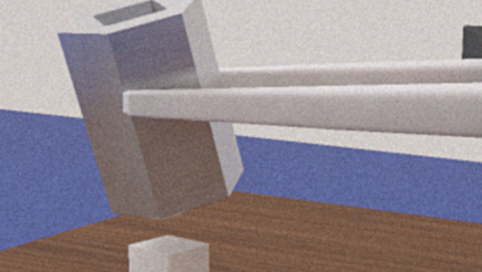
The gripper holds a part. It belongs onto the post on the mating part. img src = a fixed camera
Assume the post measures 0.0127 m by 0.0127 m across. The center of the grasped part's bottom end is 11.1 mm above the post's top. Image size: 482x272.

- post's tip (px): (168, 244)
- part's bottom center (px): (179, 191)
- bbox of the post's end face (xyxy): [126, 235, 210, 255]
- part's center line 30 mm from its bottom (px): (142, 58)
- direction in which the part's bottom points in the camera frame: [0.18, 0.87, 0.46]
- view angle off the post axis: 76 degrees
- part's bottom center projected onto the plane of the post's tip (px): (180, 241)

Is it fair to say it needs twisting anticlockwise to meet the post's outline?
Yes

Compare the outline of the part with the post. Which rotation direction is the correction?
Counterclockwise

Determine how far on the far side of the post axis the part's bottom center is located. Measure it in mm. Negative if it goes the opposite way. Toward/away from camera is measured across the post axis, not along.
2.8

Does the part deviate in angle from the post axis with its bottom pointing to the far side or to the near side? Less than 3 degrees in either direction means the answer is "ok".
far side

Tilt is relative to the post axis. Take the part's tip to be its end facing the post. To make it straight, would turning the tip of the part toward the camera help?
Yes

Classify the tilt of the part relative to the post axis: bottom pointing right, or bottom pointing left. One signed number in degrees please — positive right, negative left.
13

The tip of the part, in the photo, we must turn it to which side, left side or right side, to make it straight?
left
